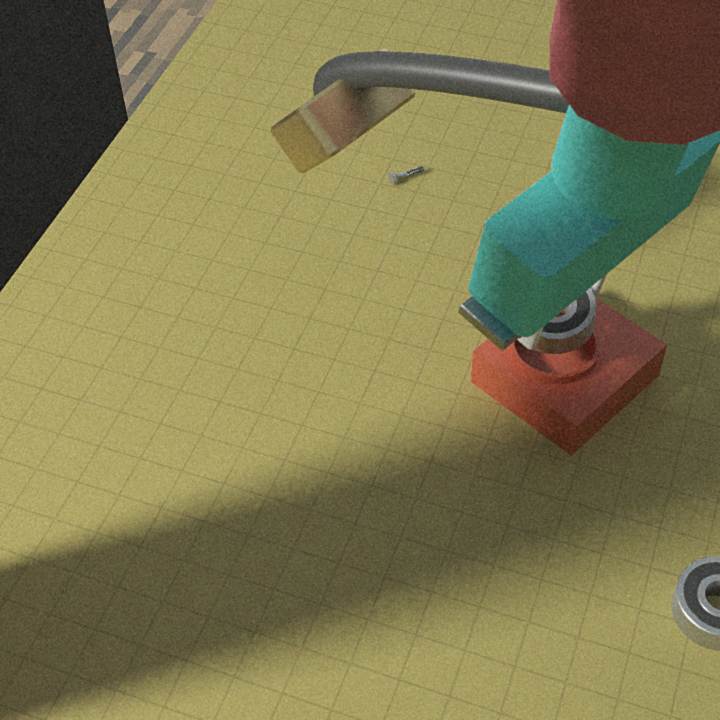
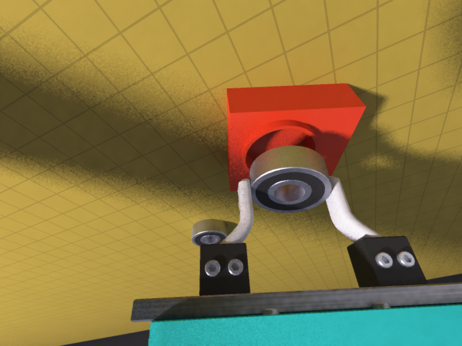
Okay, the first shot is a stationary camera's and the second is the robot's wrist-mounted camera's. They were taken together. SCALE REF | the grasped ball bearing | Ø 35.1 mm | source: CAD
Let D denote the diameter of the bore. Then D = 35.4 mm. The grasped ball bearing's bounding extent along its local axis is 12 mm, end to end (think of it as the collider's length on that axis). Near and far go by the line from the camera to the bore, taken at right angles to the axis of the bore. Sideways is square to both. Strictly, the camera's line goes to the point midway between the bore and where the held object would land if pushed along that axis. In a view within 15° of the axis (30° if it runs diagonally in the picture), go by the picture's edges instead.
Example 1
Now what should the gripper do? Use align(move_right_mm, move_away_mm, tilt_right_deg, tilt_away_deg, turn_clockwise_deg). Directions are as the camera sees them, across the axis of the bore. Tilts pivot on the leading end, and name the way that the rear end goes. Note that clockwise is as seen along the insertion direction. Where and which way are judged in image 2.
align(-0.8, 2.1, 8, 1, 0)
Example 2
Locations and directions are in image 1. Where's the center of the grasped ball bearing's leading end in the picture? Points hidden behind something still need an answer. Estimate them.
[553, 320]
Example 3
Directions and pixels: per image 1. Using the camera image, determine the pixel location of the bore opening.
[554, 342]
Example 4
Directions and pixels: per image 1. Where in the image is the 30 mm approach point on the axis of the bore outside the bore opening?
[562, 296]
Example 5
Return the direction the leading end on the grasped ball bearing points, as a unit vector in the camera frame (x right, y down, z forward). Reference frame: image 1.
[0.09, 0.54, 0.84]
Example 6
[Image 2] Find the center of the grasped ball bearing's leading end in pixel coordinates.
[286, 172]
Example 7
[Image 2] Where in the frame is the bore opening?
[280, 156]
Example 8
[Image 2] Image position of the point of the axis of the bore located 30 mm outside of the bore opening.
[295, 205]
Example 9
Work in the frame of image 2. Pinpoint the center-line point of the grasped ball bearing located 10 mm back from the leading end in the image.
[288, 189]
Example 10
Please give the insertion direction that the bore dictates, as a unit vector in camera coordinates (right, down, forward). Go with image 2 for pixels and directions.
[-0.07, -0.74, 0.67]
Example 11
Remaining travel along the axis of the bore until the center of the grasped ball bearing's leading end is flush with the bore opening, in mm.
12.9 mm
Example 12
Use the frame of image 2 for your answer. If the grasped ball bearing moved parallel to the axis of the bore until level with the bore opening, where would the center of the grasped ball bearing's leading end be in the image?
[280, 153]
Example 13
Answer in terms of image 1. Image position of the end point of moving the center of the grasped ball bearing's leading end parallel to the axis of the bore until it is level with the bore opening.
[550, 339]
